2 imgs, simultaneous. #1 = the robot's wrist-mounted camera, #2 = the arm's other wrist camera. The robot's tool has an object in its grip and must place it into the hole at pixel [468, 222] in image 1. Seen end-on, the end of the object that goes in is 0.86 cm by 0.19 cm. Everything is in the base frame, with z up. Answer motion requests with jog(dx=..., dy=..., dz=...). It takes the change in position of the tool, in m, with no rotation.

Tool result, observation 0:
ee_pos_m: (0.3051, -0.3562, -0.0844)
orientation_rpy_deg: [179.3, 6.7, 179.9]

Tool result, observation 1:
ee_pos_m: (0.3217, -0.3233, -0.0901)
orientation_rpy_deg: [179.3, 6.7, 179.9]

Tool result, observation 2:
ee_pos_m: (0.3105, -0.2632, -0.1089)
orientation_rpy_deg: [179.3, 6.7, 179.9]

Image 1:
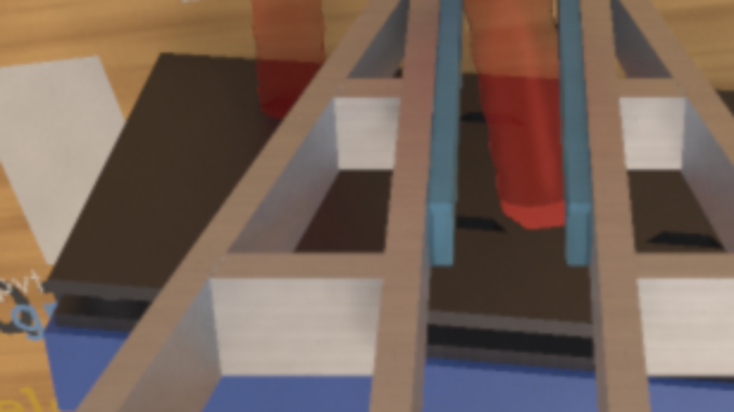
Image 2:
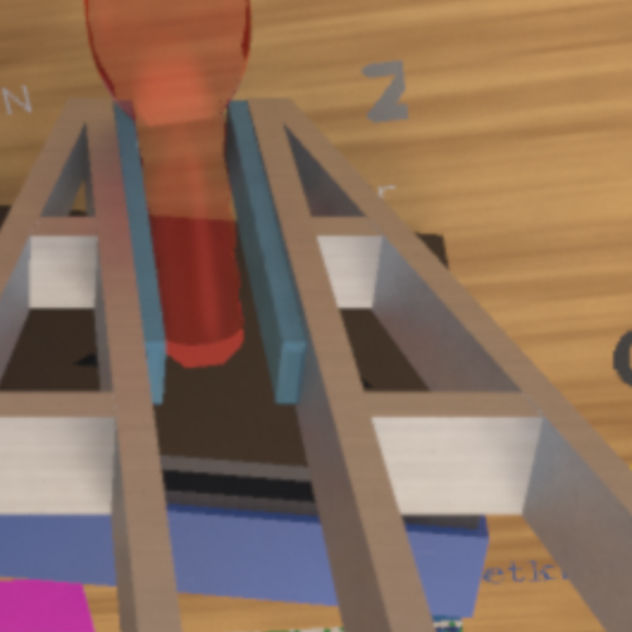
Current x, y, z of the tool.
(0.3105, -0.2632, -0.1089)
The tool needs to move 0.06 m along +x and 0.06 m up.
jog(dx=0.0600, dy=0.0000, dz=0.0600)
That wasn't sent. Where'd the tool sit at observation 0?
(0.3051, -0.3562, -0.0844)
